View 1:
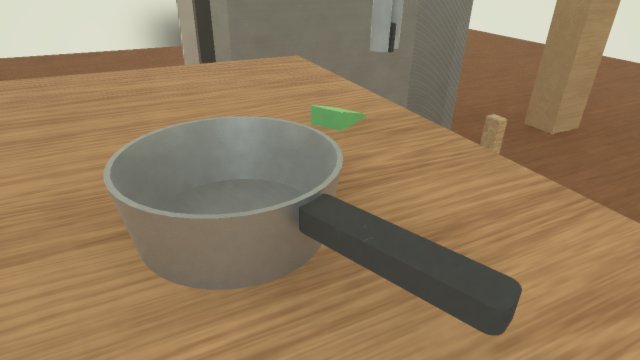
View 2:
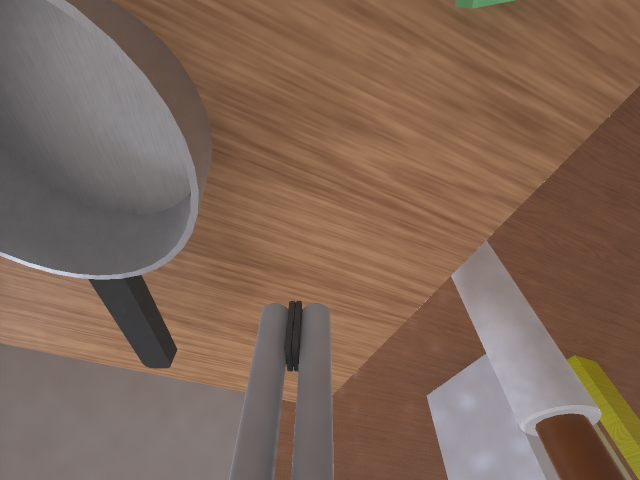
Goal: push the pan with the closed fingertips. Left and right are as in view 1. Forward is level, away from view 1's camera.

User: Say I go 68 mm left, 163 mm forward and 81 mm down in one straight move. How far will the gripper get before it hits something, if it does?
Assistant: All the way
